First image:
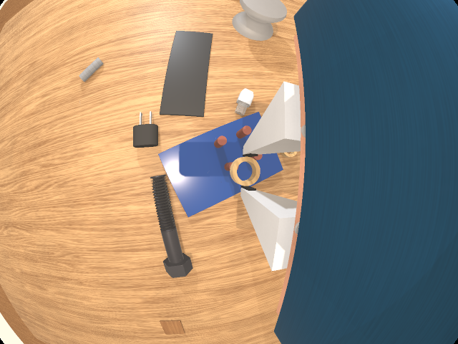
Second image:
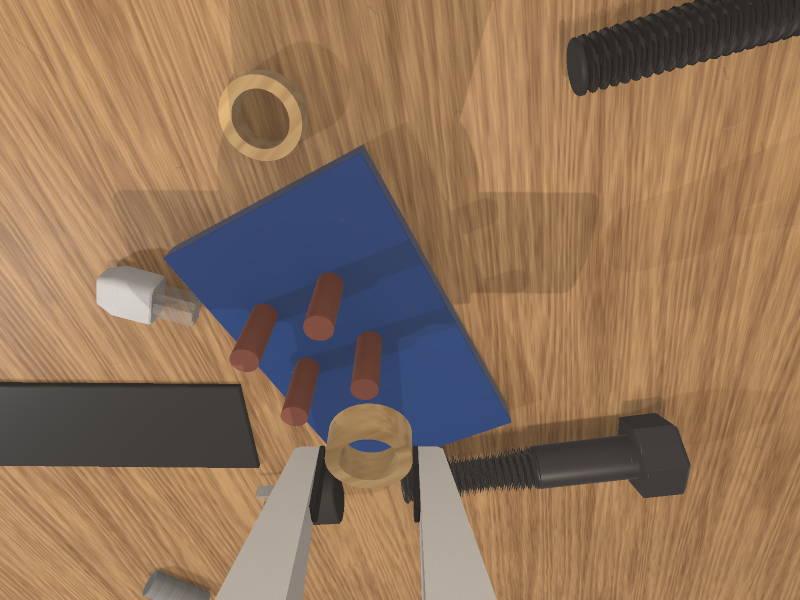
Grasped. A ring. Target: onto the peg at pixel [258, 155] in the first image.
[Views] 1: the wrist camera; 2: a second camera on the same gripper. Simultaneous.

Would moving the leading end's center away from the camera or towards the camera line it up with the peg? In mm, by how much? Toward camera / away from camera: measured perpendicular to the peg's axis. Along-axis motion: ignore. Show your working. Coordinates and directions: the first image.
The first image: leading end at (243, 170), peg at (258, 155)
The second image: leading end at (370, 433), peg at (318, 328)
Let g be the gap along the axis, d the offset away from the first image's camera, and s the offset downward in the first image
s ≈ 14.5 mm
In the first image it looks -15.8 mm out along the axis: 0.37 g + 0.92 d - 0.09 s = -15.8
In the second image it looks 27.3 mm out along the axis: 0.61 g - 0.73 d - 0.32 s = 27.3
Solving: g = 22.6 mm, d = -24.9 mm
Final answer: away, 24.9 mm
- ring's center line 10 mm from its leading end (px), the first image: (246, 171)
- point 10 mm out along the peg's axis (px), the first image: (261, 154)
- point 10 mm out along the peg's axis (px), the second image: (313, 347)
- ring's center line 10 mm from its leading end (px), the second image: (368, 459)
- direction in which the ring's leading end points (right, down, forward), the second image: [0.00, -0.53, 0.85]
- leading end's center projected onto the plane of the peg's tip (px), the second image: (374, 382)
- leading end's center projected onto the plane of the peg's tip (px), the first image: (236, 170)
